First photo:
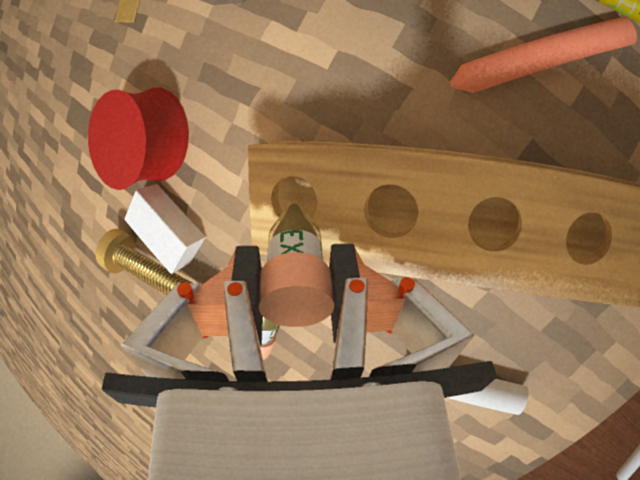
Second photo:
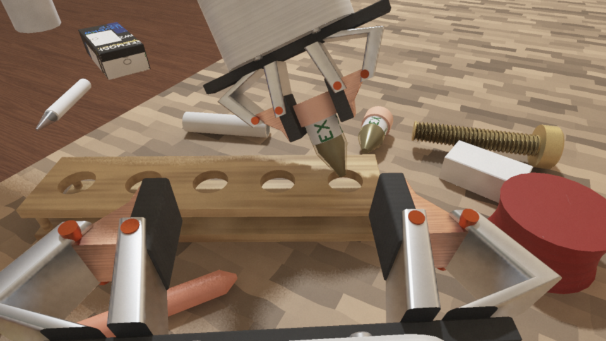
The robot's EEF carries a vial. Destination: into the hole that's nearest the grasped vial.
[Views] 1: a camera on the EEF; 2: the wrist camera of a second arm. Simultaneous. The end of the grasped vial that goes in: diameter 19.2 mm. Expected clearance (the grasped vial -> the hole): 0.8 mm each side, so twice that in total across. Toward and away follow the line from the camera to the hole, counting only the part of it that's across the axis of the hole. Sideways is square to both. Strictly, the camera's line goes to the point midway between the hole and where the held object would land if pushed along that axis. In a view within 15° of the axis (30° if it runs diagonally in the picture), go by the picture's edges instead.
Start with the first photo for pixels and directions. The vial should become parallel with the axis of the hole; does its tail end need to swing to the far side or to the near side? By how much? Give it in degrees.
far side, 7 degrees

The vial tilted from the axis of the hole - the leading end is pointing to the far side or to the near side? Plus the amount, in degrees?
far side, 7 degrees

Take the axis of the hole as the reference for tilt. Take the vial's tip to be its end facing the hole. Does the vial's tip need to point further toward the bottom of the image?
Yes
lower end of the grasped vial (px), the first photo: (294, 206)
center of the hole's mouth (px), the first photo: (293, 201)
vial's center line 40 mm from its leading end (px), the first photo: (295, 287)
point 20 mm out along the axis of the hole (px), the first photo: (270, 213)
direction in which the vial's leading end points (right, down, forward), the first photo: [-0.07, -0.71, 0.70]
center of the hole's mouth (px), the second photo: (345, 180)
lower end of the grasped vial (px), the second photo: (342, 175)
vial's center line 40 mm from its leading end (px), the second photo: (316, 111)
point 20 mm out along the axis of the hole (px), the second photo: (347, 152)
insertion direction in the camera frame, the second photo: [0.01, 0.78, 0.63]
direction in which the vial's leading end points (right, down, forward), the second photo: [0.39, 0.91, 0.18]
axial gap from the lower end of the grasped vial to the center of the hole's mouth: 2.7 mm
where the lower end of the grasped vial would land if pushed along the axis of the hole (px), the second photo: (342, 179)
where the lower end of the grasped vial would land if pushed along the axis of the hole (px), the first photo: (296, 204)
